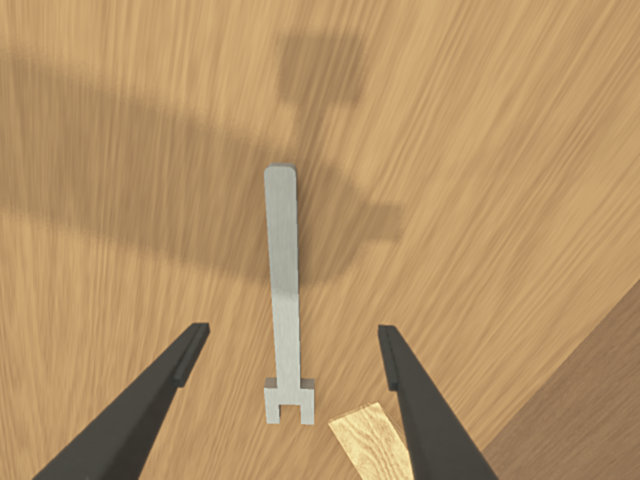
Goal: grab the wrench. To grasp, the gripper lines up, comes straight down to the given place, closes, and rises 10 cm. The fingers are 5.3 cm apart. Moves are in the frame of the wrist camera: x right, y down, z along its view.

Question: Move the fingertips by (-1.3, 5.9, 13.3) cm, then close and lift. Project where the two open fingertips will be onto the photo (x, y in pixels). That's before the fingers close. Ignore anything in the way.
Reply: (253, 358) and (326, 359)

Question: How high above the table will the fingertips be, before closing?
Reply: 0.6 cm

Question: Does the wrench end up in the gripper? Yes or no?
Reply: Yes
